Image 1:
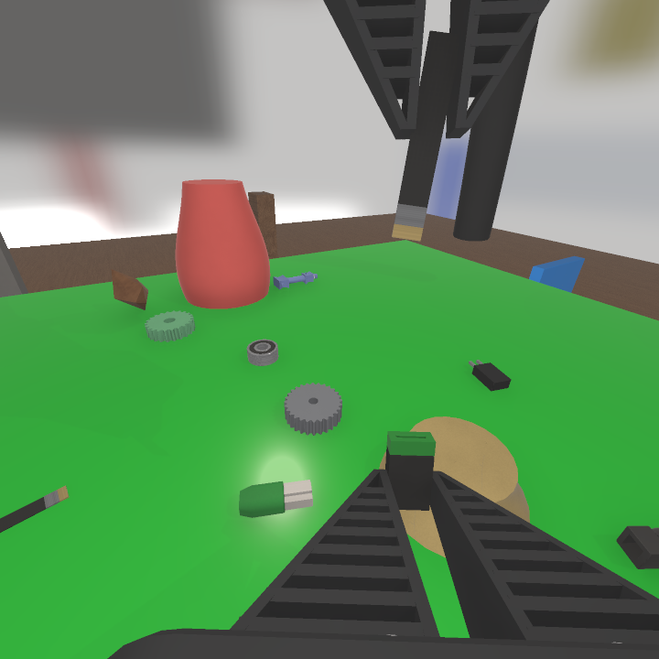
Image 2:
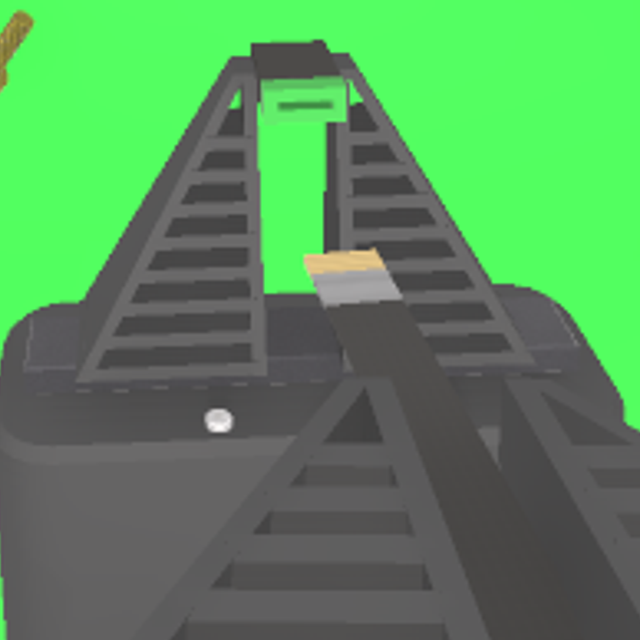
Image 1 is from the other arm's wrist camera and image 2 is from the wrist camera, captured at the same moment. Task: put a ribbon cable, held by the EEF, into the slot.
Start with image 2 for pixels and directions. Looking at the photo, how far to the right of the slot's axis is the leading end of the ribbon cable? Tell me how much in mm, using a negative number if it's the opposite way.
-2.4
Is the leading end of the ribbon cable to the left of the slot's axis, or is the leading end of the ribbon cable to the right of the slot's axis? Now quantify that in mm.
Left, 2.4 mm
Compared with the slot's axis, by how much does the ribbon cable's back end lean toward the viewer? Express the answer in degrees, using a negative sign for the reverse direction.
-6
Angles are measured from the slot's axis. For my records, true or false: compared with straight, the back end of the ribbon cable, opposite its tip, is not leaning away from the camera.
False
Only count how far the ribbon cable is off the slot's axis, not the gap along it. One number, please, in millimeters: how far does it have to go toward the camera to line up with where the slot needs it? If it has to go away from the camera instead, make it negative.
-8.0 mm
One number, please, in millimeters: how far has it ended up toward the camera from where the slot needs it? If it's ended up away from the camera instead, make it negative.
+8.0 mm
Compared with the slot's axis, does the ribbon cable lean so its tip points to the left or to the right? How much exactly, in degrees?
Left, 5°
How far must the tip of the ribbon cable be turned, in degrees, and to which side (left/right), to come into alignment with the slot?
5 degrees, right
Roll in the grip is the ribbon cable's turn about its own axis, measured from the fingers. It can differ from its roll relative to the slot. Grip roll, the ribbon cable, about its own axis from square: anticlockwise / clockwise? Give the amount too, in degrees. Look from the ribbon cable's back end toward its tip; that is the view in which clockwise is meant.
0°
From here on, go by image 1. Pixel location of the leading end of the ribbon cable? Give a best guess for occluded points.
(405, 239)
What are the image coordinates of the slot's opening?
(411, 436)
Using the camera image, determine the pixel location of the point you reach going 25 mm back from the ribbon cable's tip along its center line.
(422, 152)
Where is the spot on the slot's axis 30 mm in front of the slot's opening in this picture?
(417, 350)
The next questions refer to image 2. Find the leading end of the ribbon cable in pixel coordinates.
(339, 255)
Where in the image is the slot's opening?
(305, 106)
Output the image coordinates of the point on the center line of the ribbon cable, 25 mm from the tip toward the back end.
(409, 392)
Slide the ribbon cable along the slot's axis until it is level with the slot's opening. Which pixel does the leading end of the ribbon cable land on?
(278, 70)
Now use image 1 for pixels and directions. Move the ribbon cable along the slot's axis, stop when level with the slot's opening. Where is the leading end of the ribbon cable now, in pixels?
(393, 425)
